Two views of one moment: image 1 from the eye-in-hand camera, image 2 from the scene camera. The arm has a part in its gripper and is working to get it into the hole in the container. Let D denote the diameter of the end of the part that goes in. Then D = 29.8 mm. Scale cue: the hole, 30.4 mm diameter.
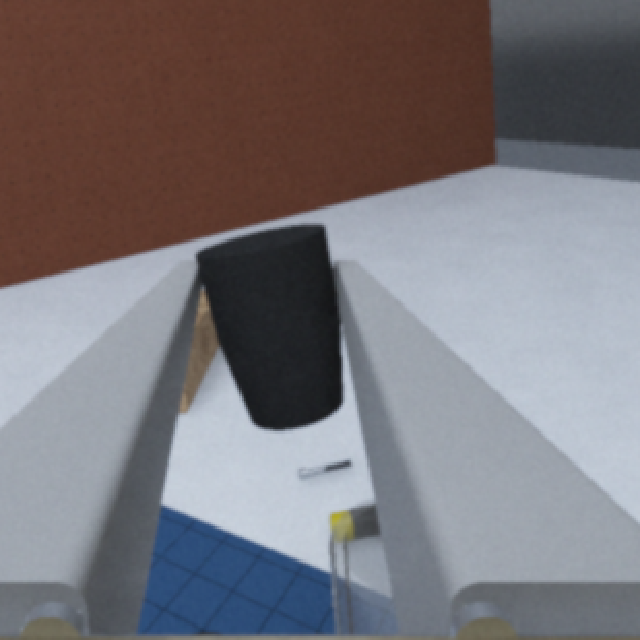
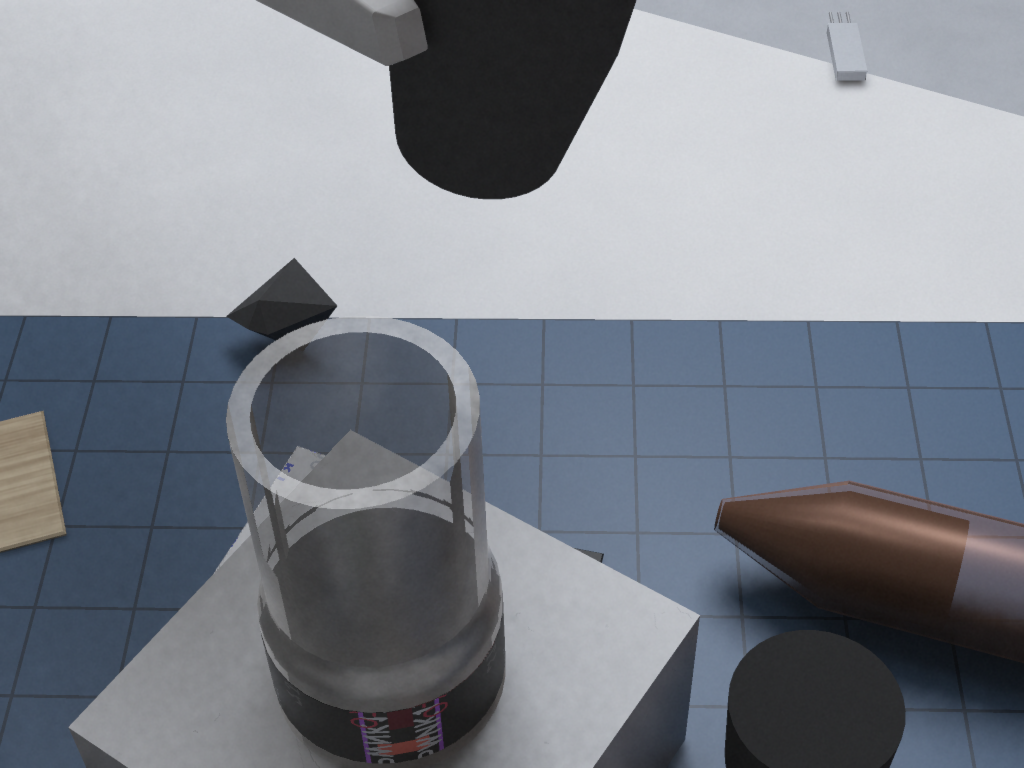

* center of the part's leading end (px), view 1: (296, 407)
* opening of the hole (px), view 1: (404, 546)
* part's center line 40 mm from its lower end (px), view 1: (260, 242)
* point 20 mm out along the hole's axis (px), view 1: (400, 472)
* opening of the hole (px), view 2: (353, 407)
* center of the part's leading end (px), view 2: (479, 138)
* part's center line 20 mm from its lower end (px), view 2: (503, 21)
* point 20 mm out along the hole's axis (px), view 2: (339, 313)
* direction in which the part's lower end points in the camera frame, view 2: [-0.16, 0.61, 0.77]
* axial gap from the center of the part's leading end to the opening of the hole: 39.7 mm
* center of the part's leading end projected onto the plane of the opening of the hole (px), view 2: (488, 340)
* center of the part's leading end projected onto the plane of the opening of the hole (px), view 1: (309, 558)
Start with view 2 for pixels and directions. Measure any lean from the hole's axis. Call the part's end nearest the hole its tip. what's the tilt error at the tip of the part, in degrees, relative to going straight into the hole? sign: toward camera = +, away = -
-4°
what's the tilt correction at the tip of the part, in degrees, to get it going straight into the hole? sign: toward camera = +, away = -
+4°
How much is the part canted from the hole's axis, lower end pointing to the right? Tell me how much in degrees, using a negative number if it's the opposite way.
-10
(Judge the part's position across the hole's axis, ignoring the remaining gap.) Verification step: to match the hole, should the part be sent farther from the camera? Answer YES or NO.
NO
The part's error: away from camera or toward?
Away from the camera.
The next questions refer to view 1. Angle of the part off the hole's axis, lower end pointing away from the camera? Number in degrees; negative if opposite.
-7
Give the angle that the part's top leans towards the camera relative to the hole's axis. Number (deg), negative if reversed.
-7
